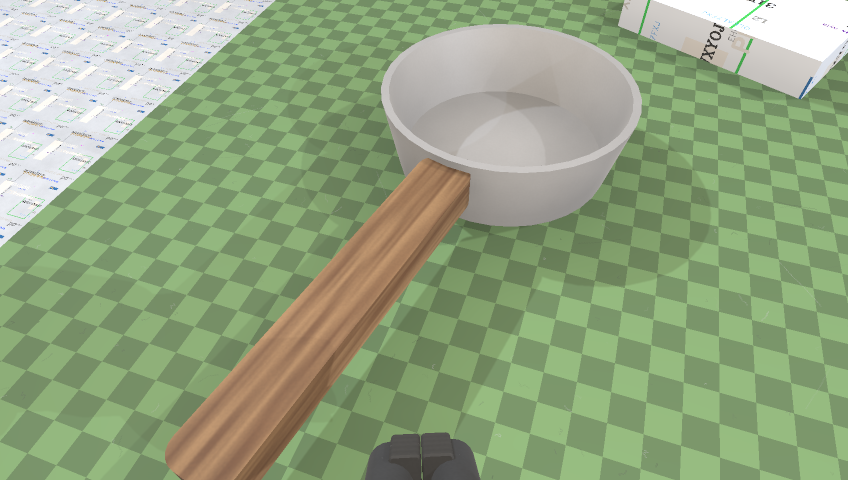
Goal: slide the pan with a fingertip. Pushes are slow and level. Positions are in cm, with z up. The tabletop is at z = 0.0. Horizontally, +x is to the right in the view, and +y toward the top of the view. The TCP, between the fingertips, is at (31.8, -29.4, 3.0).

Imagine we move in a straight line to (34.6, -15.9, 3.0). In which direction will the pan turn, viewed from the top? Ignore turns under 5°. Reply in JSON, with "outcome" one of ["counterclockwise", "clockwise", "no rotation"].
{"outcome": "no rotation"}
